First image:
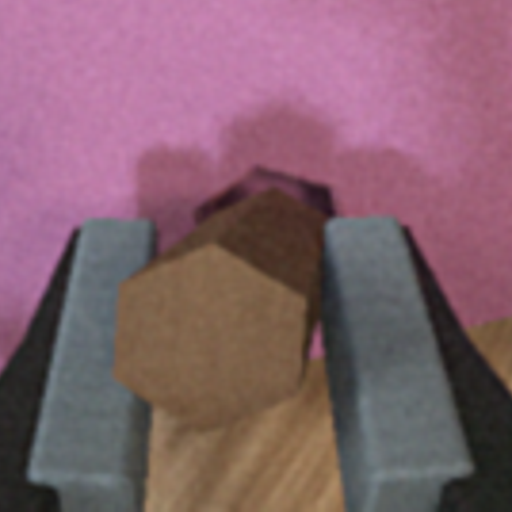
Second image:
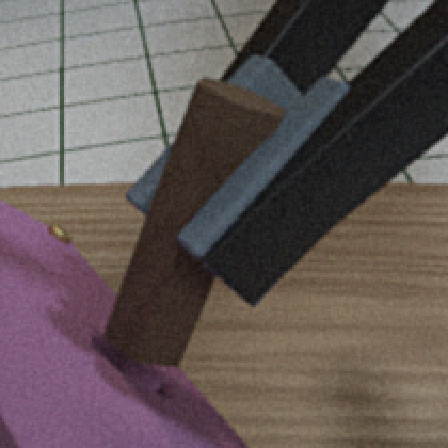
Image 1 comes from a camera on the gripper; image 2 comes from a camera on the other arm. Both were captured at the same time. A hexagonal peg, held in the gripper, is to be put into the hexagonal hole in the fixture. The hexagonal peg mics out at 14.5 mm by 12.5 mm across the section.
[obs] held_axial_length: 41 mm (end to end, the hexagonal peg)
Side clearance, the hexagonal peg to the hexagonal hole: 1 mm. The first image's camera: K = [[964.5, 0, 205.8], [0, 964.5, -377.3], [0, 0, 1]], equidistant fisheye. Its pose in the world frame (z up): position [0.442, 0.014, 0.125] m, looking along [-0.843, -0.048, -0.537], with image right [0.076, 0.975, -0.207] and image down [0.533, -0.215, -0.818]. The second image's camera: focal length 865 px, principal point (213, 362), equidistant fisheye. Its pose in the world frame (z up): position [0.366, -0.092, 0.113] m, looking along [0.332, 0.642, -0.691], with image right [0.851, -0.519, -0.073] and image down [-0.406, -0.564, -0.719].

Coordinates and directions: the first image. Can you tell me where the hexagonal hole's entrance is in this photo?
(272, 234)
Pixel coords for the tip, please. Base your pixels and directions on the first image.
(270, 248)
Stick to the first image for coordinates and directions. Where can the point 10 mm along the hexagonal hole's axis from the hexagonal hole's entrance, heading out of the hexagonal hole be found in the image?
(271, 279)
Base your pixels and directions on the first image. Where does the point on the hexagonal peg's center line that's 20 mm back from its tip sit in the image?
(247, 283)
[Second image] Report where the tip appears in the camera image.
(145, 342)
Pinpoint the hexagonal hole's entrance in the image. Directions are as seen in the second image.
(132, 364)
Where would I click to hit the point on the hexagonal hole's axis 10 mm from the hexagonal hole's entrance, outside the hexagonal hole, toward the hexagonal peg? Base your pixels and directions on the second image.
(169, 314)
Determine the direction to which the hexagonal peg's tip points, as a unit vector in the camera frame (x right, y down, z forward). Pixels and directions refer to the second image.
[-0.35, 0.82, 0.46]
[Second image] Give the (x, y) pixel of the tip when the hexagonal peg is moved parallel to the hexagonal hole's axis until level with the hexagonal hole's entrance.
(129, 363)
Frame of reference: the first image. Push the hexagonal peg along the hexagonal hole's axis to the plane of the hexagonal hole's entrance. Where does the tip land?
(271, 229)
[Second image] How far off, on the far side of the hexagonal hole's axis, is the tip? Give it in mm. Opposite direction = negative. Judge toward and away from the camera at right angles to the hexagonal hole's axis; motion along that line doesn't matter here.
0
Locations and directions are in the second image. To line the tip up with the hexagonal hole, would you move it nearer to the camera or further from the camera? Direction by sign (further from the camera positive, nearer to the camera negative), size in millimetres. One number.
0
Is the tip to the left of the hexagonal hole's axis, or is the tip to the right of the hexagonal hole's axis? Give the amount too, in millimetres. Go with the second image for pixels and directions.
0 mm
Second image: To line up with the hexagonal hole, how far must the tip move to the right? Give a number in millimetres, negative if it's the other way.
0
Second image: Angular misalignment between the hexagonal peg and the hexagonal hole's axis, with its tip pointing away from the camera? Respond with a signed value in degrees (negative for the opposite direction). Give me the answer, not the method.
17
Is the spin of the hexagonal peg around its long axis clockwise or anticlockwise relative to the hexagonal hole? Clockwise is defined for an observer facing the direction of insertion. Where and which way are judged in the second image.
Clockwise
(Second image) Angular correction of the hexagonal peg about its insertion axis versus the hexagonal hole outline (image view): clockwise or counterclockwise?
counterclockwise
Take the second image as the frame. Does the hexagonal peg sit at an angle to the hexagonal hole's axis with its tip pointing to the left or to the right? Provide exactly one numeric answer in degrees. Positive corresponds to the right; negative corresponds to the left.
14
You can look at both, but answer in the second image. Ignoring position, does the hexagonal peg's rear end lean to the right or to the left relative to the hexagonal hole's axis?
Left
